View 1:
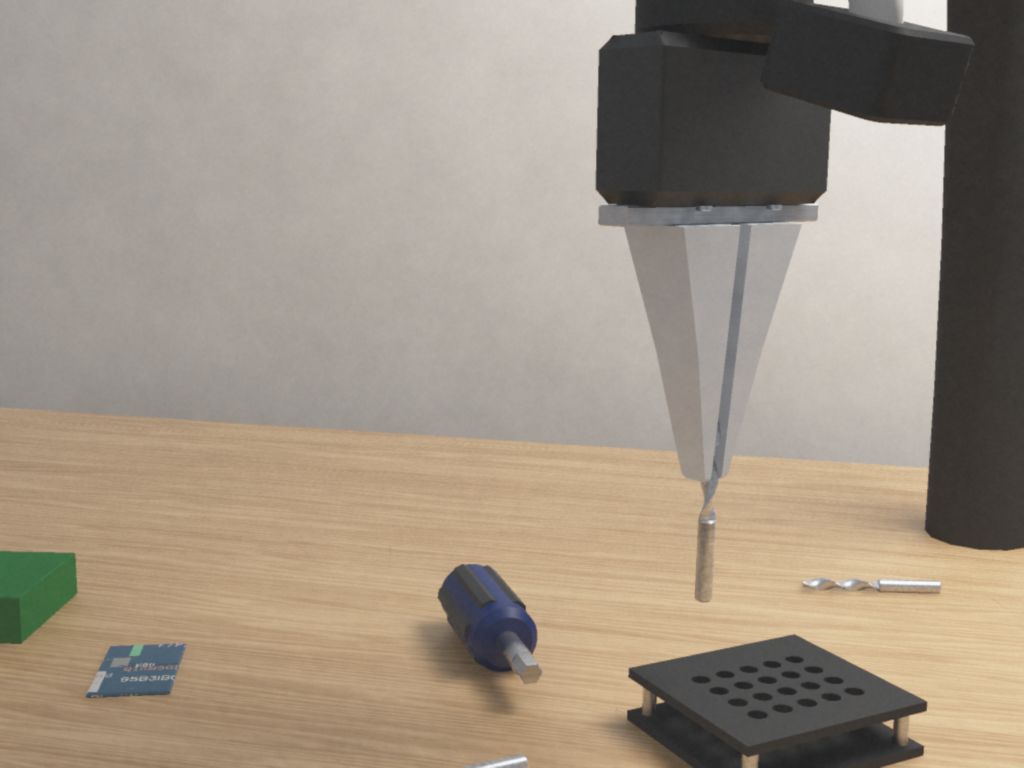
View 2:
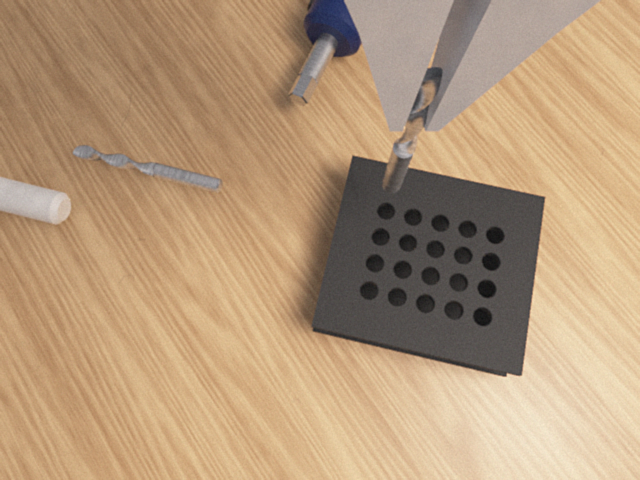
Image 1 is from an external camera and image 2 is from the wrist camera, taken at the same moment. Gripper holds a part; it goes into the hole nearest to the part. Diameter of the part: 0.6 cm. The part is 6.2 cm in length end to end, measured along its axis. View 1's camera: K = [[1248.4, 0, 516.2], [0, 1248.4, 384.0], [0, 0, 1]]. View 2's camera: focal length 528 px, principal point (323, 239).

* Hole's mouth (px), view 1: (700, 679)
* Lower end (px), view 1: (703, 600)
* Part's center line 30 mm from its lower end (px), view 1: (707, 513)
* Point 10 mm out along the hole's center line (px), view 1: (701, 651)
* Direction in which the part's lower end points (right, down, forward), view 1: [-0.02, 0.98, 0.18]
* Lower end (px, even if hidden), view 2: (391, 184)
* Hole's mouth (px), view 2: (386, 210)
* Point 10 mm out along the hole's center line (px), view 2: (389, 201)
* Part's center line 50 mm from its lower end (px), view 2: (418, 104)
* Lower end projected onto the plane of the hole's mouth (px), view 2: (381, 213)
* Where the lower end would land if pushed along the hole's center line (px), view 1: (699, 681)
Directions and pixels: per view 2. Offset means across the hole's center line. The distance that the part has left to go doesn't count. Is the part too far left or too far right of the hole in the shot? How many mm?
Left, 1.2 mm
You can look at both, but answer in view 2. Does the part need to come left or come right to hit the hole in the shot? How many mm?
Right, 1.2 mm
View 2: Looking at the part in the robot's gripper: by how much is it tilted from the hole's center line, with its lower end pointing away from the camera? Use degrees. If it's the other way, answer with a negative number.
+1
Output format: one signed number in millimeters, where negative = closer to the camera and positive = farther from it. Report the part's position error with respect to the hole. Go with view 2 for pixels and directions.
-1.6
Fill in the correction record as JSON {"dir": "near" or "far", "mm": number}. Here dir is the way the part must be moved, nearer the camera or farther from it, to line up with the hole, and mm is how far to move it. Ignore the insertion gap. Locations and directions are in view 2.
{"dir": "far", "mm": 1.6}
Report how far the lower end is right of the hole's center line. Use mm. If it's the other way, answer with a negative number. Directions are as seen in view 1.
-0.3
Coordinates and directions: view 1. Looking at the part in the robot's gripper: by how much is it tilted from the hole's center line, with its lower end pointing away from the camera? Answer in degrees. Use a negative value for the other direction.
0
